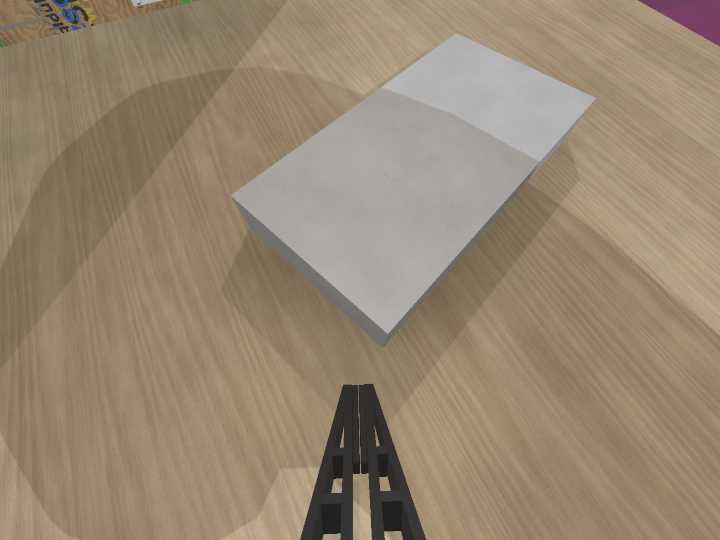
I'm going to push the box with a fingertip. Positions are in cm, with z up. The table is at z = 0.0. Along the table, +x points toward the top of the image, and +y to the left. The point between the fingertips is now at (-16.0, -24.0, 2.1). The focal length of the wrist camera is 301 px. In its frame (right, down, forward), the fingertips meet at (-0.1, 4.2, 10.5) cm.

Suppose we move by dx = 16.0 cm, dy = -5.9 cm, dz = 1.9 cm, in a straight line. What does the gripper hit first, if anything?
The box
